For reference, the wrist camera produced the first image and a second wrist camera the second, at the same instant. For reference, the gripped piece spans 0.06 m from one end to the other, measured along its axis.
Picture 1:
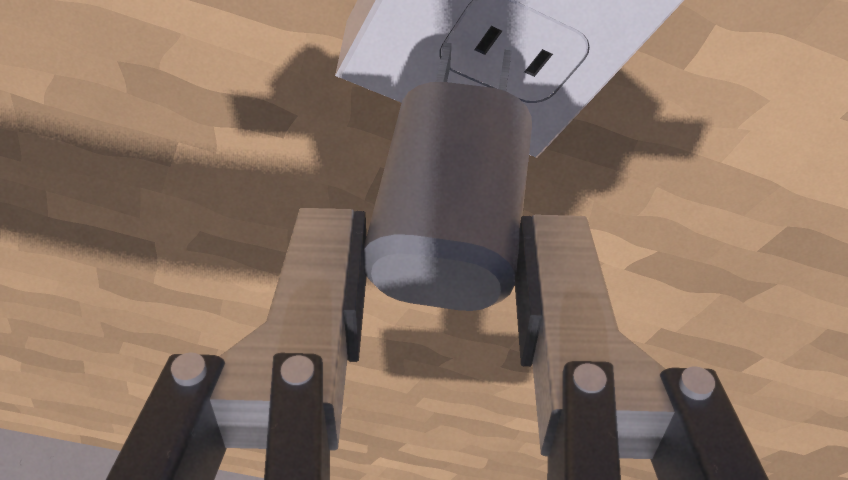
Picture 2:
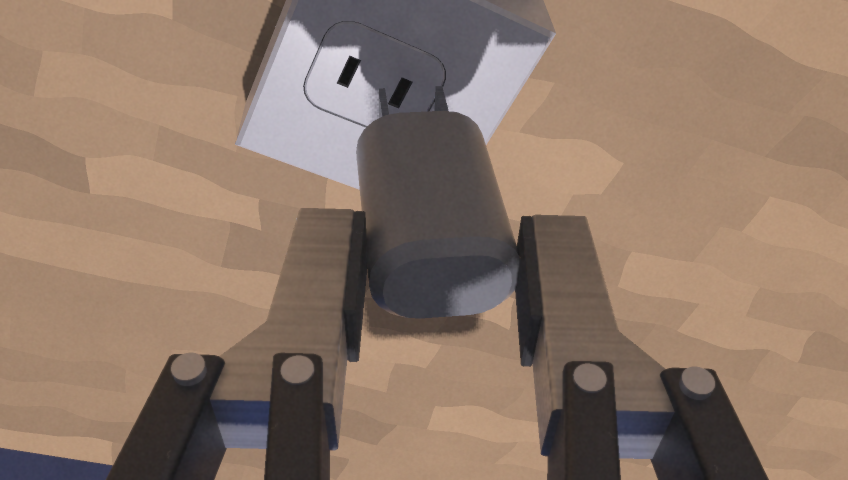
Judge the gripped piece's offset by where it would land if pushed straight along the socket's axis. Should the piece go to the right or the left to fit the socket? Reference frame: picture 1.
It should go to the right.
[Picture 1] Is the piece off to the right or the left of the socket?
It's off to the left.
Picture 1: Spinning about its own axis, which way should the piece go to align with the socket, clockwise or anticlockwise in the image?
It should go clockwise.
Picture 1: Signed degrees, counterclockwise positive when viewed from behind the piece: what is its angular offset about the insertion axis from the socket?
+25
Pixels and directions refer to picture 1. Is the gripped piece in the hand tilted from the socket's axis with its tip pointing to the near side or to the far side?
Far side
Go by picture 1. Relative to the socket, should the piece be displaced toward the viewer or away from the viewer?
Away from the viewer
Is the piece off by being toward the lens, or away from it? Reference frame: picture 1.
Toward the lens, 2.1 mm.
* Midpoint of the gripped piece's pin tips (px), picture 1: (477,57)
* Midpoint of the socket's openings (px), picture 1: (513,52)
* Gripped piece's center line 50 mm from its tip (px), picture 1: (443,238)
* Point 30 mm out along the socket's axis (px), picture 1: (511,154)
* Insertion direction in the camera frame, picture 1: [0.08, -0.81, 0.59]
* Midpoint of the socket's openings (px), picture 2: (374,82)
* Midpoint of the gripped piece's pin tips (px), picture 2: (409,98)
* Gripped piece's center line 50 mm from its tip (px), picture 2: (440,248)
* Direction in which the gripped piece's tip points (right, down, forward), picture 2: [-0.12, -0.67, 0.74]
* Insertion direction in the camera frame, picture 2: [-0.05, -0.64, 0.77]
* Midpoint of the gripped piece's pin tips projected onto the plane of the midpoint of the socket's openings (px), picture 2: (409,88)
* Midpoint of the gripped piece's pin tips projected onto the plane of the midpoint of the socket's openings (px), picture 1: (478,43)
